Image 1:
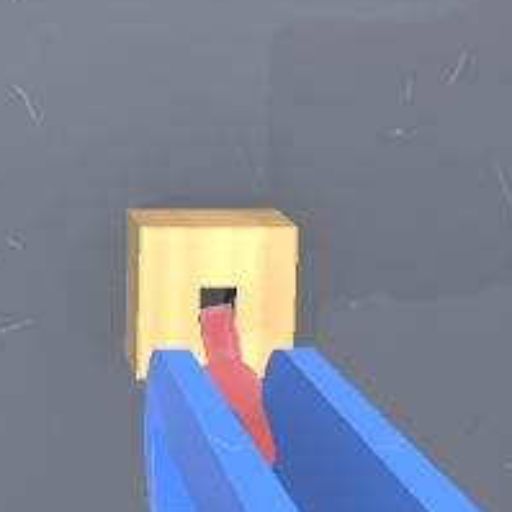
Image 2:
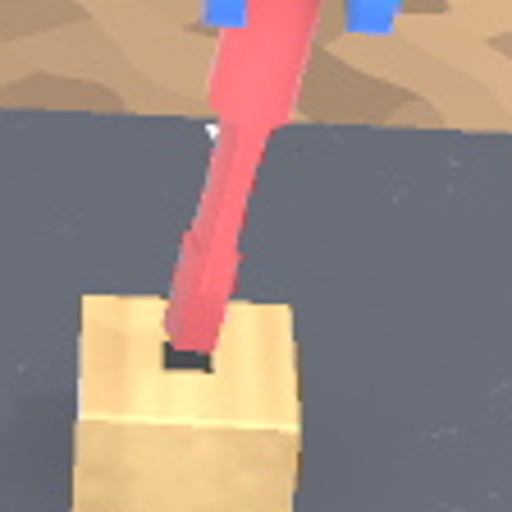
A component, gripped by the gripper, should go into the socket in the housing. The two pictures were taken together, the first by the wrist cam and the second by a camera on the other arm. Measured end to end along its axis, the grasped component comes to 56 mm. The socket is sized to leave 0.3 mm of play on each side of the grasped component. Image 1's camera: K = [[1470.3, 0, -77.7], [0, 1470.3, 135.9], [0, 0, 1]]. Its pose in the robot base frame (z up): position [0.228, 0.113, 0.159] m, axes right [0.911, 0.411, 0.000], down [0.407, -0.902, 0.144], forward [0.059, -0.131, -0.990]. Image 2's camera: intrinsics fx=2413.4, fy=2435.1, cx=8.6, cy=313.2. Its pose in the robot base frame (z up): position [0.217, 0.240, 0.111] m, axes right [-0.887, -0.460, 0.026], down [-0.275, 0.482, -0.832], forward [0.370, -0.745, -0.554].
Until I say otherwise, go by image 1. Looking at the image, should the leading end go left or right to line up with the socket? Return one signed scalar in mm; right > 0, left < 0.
-0.1

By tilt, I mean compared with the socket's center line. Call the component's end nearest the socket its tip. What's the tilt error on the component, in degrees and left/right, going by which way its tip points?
9° right

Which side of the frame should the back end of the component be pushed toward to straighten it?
Right

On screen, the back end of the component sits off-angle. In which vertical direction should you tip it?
Up

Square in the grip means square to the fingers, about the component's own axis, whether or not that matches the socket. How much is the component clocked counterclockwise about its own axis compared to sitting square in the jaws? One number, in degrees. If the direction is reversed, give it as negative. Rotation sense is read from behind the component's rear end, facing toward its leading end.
15

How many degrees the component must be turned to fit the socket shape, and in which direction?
15° clockwise

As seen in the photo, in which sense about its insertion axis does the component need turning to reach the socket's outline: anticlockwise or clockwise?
clockwise

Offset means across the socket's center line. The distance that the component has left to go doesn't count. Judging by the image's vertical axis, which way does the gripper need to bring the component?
Up

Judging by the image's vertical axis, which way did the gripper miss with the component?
Down
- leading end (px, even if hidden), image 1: [218, 319]
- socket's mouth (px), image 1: [217, 304]
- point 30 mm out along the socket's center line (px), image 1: [281, 388]
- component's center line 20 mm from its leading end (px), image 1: [226, 387]
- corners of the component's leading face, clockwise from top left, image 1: [201, 309], [229, 303], [235, 330], [207, 335]
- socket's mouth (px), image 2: [188, 357]
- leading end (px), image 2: [187, 341]
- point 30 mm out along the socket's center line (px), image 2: [214, 24]
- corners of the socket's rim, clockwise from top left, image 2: [162, 341], [212, 343], [213, 372], [162, 370]
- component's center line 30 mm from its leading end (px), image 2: [274, 4]
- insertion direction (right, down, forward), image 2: [-0.03, 0.83, 0.55]
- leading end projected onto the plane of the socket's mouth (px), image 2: [187, 345]
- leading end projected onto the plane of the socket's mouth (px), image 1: [217, 318]

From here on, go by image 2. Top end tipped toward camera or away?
away

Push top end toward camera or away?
toward

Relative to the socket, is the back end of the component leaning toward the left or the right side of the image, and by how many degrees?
Toward the right side, 9 degrees

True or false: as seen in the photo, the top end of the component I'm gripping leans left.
False
